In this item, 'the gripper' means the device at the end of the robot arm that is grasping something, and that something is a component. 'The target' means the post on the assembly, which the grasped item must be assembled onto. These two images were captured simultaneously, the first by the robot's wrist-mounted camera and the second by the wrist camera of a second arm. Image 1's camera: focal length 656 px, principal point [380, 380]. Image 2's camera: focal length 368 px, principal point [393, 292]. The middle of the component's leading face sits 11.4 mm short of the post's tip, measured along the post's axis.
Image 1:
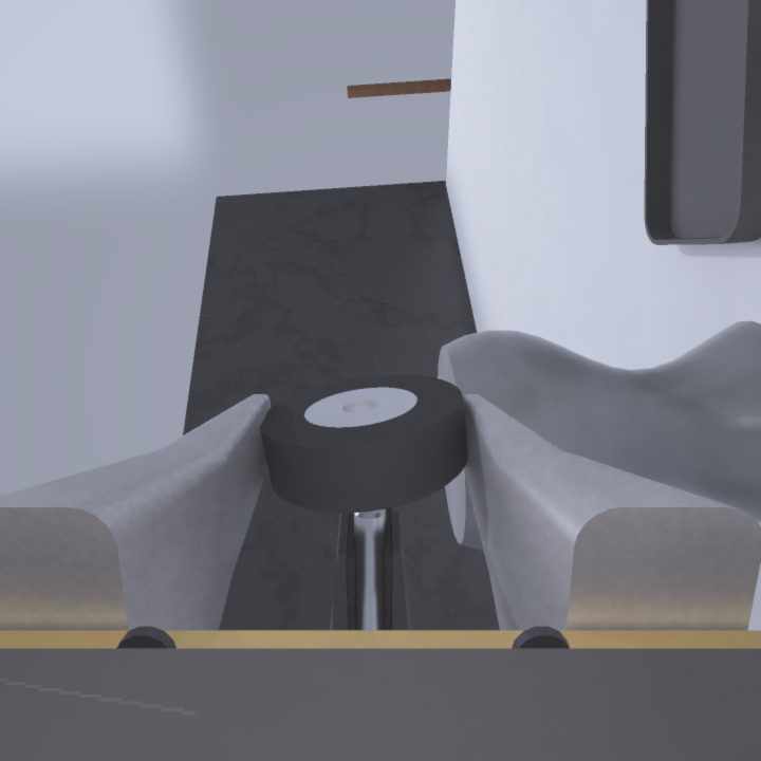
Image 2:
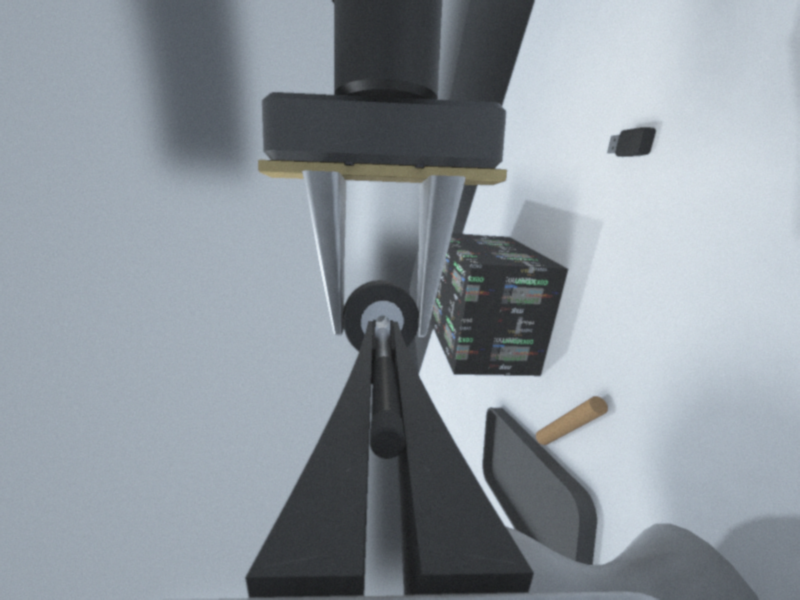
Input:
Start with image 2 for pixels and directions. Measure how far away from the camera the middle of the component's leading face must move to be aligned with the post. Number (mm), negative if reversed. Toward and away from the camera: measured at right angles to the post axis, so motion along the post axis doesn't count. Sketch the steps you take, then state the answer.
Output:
Image 2: leading end at [382, 322], post at [382, 333]
Image 1: leading end at [369, 466], post at [369, 508]
Let g be the gap along the axis, d the offset away from image 2's camera, and s the offset to the right in image 2
s ≈ 0.4 mm
In image 2 it looks 6.2 mm out along the axis: 0.29 g - 0.96 d = 6.2
In image 1 it looks 8.7 mm out along the axis: 0.88 g + 0.46 d - 0.04 s = 8.7
Solving: g = 11.5 mm, d = -3.0 mm
So: 3.0

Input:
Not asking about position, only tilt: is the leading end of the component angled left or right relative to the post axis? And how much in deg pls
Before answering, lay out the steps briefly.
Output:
Leading end at [382, 322]
10 mm back along its center line: [379, 317]
If it were straight, that would be at [382, 317]
The difference has a component of 2.4 px left
At about 1.78 px/mm, that's 2.4 / 1.78 = 1.3 mm
Its rear end leans asin(1.3 / 10) = 7° that way, so its leading end points right
So: 7° right
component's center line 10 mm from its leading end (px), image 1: [363, 421]
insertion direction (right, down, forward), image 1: [0.00, 0.96, 0.29]
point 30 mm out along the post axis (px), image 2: [381, 318]
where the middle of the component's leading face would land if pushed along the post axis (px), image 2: [382, 328]
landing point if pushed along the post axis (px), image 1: [370, 514]

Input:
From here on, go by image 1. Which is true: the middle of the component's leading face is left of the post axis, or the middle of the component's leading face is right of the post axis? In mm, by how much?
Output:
0.1 mm right
